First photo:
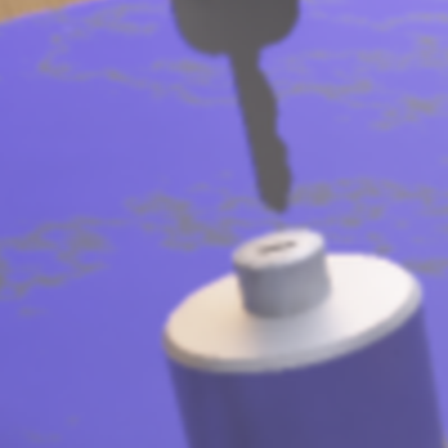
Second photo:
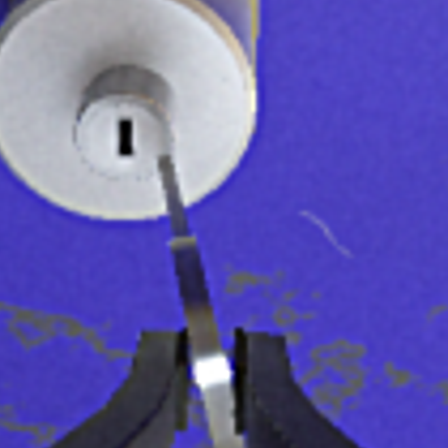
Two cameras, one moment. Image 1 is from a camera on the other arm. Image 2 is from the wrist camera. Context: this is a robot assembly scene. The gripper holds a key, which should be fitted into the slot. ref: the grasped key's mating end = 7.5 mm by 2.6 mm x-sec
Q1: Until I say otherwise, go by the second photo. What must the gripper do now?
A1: Swing the key's tail end 10.2° to the left, pivoting on its tip. Twist it 11.1° clockwise, as seen from its tail end. Move the key 7.6 mm to the left and 1.6 mm nearer to the camera. Then slide it straight in.
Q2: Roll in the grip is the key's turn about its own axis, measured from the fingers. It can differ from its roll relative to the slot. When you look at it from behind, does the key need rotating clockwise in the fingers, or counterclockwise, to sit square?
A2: clockwise
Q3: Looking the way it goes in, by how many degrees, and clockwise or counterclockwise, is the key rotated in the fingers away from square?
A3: It's rotated 11.0° counterclockwise away from square.
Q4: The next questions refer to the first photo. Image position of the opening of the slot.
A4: (277, 247)
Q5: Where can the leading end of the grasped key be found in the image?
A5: (282, 212)
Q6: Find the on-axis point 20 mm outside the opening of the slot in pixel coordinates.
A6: (254, 149)
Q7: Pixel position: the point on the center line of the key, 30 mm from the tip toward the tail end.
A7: (249, 61)
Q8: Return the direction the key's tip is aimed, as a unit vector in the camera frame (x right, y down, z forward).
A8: [0.24, 0.93, 0.27]
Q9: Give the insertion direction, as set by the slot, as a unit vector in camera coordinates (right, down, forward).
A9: [0.28, 0.86, 0.43]
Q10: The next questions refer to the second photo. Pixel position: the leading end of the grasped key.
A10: (166, 165)
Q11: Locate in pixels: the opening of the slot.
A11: (125, 138)
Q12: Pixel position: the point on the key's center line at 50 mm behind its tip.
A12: (212, 374)
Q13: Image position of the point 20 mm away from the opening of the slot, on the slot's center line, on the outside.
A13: (113, 203)
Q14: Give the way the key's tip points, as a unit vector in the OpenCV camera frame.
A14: [-0.16, -0.40, 0.90]
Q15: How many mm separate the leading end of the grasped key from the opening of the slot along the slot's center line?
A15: 4.2 mm
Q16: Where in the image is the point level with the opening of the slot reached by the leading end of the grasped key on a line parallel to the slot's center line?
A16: (167, 152)
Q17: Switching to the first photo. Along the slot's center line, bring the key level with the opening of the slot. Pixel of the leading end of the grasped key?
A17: (287, 232)
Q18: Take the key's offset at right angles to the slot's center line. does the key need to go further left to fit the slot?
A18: yes
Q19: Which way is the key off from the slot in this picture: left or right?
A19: right
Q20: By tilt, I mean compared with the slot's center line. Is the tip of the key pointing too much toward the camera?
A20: Yes
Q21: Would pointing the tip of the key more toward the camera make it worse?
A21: Yes
